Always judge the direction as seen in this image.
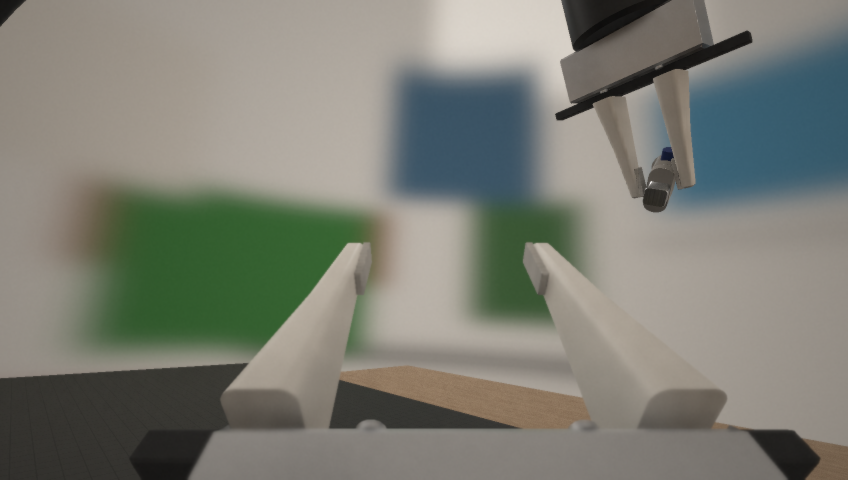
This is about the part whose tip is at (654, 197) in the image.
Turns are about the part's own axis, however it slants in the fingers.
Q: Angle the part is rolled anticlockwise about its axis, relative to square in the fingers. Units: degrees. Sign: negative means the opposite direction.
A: -26
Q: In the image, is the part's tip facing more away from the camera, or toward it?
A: toward
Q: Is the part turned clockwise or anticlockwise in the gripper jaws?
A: clockwise
